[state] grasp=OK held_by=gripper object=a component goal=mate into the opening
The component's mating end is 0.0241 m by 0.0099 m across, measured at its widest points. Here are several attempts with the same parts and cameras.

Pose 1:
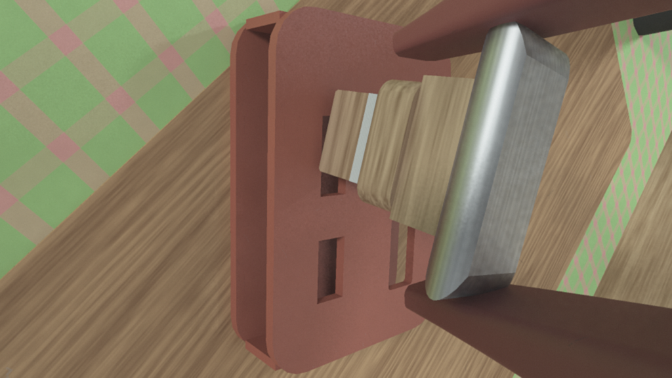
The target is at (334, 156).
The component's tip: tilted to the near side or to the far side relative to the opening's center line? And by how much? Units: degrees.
0°
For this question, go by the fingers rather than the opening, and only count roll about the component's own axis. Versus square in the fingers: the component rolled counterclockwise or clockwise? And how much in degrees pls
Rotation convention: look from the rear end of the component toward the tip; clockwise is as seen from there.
9° clockwise
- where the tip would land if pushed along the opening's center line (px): (334, 132)
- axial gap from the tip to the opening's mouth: 2.1 mm

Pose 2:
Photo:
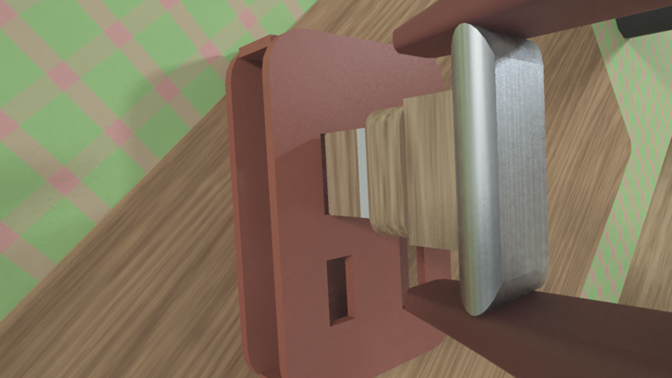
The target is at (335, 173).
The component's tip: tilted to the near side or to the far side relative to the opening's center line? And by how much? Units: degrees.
0°
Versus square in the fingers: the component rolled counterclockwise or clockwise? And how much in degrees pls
0°
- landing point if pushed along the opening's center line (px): (335, 173)
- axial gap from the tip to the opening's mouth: 1.6 mm

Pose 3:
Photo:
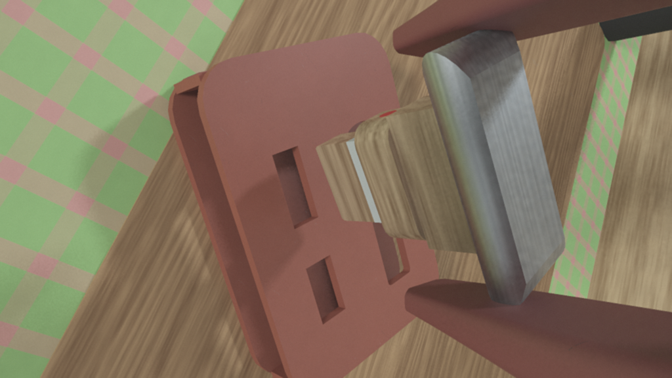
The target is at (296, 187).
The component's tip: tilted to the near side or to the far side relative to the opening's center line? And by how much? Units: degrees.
0°
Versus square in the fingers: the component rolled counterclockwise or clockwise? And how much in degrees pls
21° counterclockwise
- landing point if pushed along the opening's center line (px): (312, 178)
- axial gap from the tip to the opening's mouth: 13.5 mm

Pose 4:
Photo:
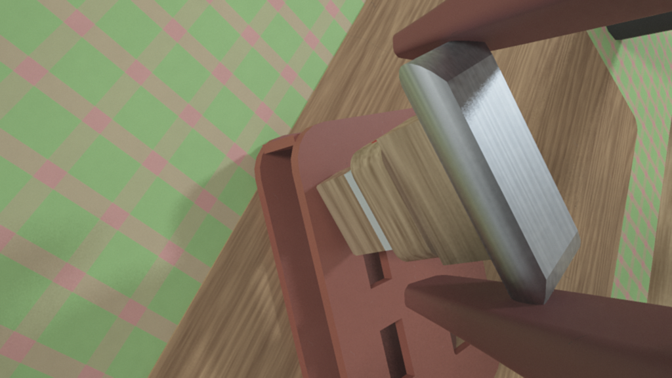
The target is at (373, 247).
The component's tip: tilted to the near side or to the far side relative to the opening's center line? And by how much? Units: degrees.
2° to the far side
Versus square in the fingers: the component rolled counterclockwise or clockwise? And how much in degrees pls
23° counterclockwise
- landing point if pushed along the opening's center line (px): (340, 214)
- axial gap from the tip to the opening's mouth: 1.9 mm

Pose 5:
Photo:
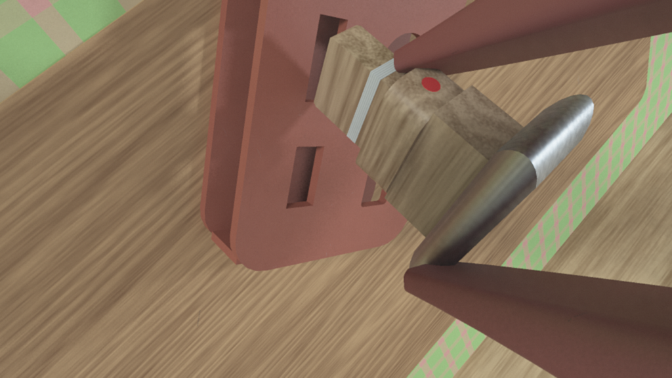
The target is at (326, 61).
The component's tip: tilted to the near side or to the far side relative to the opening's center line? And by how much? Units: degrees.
23° to the near side
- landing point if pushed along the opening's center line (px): (314, 59)
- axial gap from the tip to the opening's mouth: 8.9 mm

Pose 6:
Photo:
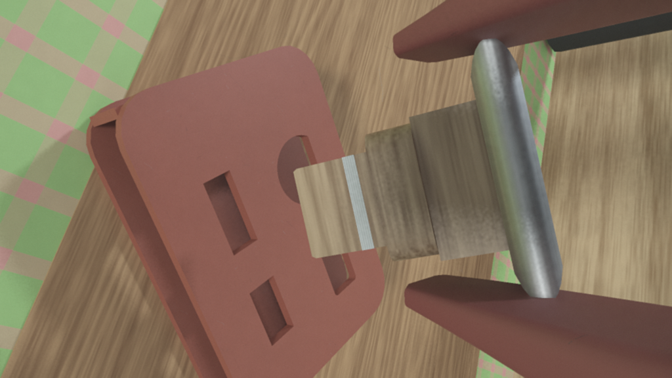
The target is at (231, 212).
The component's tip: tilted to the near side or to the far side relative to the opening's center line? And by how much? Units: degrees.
24° to the near side
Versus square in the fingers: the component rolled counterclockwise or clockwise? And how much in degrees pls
0°
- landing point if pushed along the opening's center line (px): (246, 212)
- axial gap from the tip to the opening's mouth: 29.0 mm

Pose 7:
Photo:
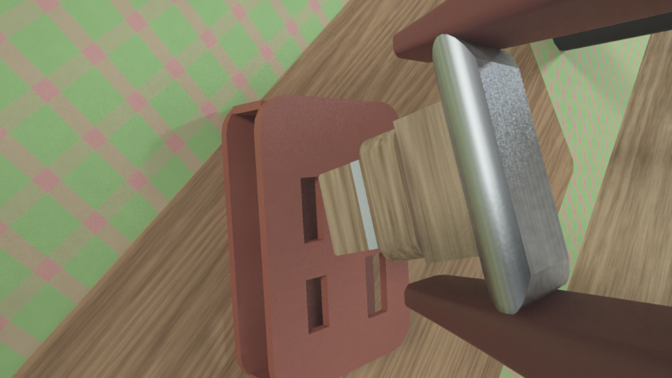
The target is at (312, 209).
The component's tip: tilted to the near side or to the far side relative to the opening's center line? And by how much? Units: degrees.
1° to the far side
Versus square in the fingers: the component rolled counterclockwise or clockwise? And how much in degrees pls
0°
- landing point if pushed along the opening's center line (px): (273, 210)
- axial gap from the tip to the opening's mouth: 32.1 mm

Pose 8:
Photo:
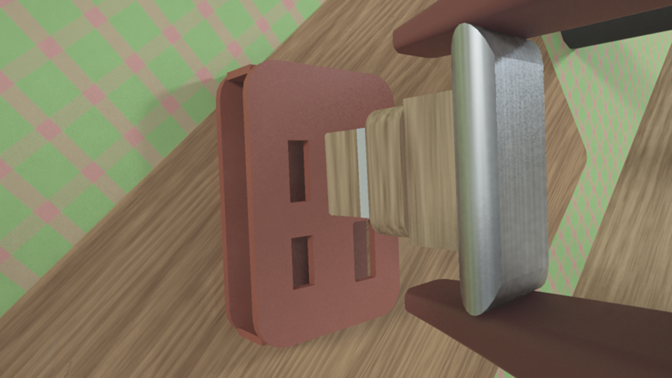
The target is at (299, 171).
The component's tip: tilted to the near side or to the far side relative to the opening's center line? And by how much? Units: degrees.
0°
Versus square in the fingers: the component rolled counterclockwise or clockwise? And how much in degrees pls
0°
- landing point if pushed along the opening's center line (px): (263, 175)
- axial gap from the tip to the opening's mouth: 42.4 mm
